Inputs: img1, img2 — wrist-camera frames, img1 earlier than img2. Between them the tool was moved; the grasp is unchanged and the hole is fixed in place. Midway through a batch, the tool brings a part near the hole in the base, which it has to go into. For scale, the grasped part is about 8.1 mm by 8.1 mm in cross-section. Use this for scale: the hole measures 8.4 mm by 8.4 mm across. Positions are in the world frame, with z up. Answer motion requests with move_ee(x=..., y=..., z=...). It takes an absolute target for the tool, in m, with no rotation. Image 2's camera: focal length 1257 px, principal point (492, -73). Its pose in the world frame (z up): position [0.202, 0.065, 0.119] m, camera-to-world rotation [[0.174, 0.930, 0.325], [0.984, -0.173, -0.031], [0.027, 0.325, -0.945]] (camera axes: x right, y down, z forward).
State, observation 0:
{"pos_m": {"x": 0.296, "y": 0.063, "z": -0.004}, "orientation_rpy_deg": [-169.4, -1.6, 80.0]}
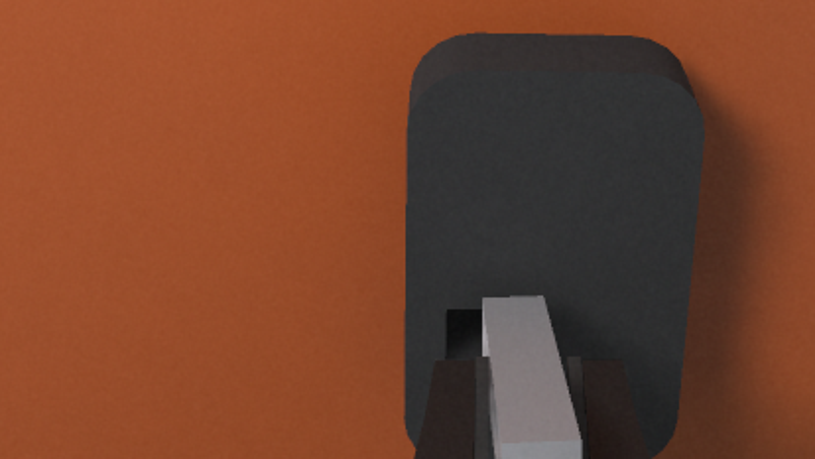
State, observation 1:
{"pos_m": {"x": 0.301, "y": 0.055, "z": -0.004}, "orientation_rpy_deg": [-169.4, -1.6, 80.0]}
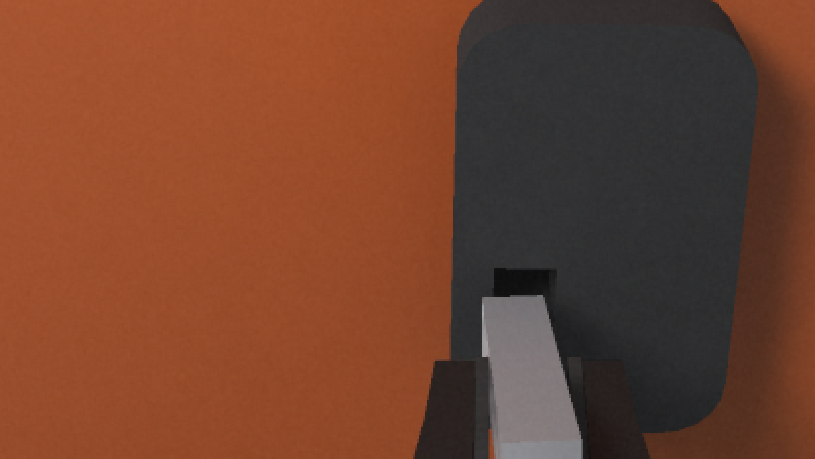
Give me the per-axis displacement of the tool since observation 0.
{"x": 0.005, "y": -0.008, "z": 0.000}
